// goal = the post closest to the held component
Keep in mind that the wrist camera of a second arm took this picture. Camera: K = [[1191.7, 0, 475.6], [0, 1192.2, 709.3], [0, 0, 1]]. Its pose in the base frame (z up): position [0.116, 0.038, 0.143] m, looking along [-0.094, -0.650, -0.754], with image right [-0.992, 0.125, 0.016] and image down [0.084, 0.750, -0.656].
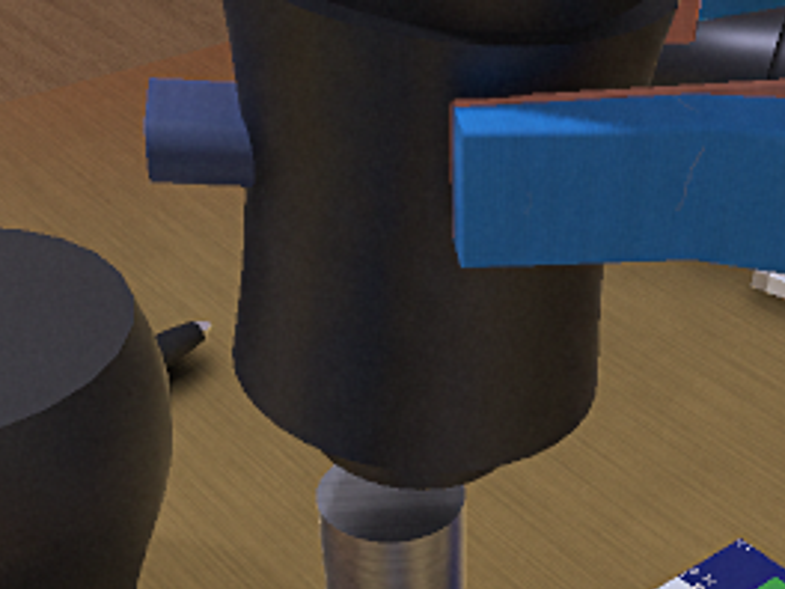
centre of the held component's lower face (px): (412, 424)
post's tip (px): (391, 493)
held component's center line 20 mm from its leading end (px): (423, 286)
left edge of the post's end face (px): (316, 495)
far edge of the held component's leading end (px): (409, 363)
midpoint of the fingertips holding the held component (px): (419, 75)
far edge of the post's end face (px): (389, 447)
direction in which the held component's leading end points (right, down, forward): [-0.11, 0.64, 0.76]
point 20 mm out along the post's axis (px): (385, 368)
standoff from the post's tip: 11.2 mm
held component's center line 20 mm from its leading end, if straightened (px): (408, 284)
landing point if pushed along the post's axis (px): (414, 491)

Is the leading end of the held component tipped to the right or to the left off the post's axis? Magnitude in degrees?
5 degrees left

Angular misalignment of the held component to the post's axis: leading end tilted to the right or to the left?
left

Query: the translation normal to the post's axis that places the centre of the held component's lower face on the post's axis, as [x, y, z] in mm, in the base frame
[3.2, 0.0, 0.0]

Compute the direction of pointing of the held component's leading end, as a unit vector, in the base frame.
[0.09, -0.02, -1.00]

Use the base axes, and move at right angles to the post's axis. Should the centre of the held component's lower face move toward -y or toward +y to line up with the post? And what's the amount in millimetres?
0.0 mm
